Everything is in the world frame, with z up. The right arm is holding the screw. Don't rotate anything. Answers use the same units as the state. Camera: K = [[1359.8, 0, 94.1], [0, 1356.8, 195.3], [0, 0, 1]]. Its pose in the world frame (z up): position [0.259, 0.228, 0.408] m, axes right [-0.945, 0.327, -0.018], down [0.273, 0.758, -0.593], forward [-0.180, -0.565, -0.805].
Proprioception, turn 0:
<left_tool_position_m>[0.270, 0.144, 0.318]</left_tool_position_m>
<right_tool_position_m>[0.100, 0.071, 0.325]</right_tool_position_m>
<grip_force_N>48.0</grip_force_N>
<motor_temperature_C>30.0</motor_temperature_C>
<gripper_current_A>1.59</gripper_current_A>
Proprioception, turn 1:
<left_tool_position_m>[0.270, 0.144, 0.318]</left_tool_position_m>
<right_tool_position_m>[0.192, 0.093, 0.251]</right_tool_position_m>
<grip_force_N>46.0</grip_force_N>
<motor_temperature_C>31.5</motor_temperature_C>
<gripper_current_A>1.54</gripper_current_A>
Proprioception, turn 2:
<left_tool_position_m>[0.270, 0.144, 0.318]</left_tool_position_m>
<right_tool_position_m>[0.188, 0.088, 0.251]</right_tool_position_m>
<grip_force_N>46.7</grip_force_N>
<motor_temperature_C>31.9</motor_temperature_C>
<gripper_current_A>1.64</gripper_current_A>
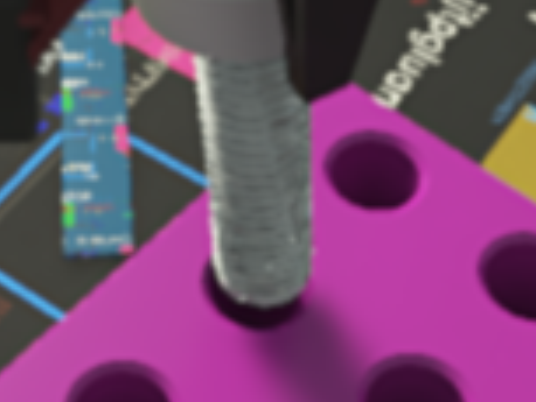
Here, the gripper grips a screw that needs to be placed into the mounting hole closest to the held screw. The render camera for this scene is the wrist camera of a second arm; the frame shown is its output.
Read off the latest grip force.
46.7 N
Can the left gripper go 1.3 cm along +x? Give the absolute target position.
[0.283, 0.144, 0.318]
